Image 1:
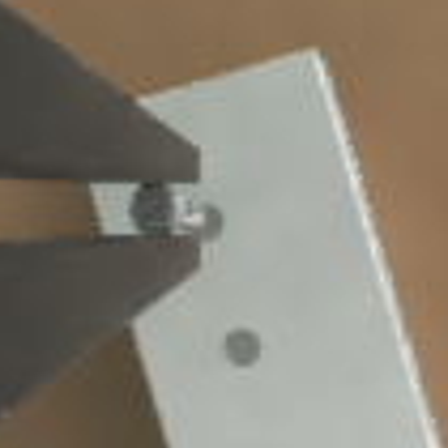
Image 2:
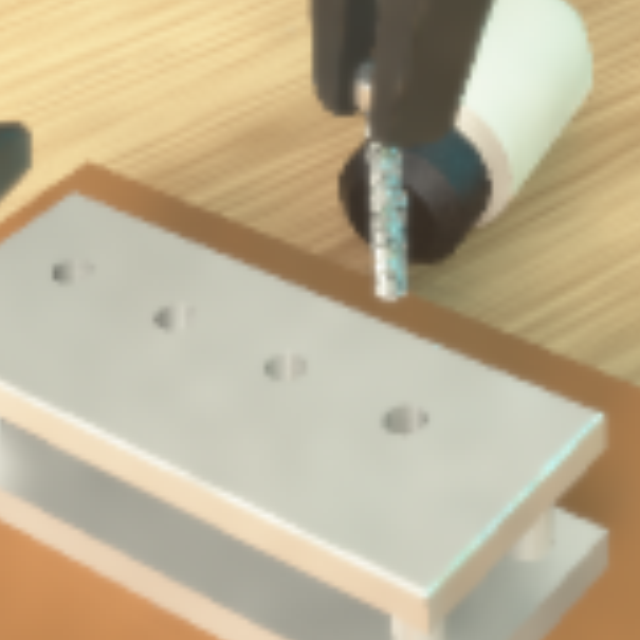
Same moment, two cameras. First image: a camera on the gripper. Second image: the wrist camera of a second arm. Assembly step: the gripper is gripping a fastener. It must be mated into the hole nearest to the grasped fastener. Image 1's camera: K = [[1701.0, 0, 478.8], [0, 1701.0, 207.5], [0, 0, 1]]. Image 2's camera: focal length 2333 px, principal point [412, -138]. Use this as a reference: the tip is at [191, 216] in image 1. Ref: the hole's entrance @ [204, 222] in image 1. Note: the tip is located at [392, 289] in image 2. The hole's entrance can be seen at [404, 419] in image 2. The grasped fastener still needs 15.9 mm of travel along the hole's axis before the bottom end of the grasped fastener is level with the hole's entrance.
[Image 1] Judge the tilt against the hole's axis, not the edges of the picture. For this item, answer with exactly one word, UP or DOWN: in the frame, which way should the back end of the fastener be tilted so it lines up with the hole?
DOWN
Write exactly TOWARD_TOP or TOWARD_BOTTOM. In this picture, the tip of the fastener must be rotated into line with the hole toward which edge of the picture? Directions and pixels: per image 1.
TOWARD_TOP
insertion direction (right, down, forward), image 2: [0.06, 0.89, 0.45]
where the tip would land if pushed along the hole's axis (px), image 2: [402, 427]
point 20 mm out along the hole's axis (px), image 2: [391, 244]
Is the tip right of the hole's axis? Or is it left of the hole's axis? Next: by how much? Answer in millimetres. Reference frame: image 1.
0.8 mm right
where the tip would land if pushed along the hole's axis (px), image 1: [212, 215]
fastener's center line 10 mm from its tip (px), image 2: [387, 199]
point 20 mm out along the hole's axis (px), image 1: [177, 224]
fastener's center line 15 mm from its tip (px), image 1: [168, 211]
